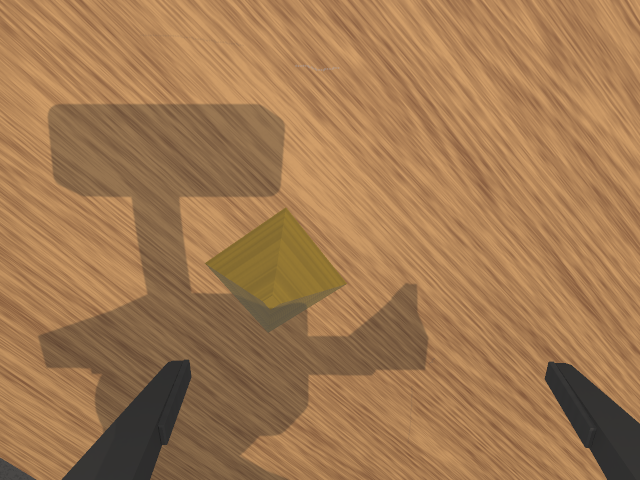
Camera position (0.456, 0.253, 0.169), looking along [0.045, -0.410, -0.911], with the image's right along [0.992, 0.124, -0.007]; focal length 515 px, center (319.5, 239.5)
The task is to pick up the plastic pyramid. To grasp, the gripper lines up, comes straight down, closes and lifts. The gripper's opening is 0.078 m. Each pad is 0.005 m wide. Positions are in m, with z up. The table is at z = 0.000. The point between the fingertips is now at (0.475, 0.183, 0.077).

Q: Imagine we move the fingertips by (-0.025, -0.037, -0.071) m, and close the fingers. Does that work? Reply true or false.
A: false

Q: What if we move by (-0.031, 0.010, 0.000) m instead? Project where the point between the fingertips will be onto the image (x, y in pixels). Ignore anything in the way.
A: (229, 313)

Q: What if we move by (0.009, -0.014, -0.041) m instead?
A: (378, 323)

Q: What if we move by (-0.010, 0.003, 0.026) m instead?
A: (323, 447)

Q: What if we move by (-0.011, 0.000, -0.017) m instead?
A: (319, 320)
